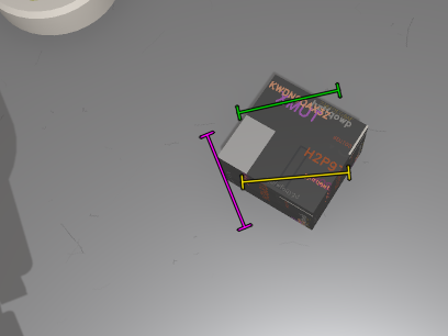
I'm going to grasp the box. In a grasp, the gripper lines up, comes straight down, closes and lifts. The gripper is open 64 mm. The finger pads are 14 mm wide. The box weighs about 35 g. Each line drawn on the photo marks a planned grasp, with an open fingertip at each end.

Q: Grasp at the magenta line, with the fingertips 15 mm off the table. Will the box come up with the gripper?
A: No.
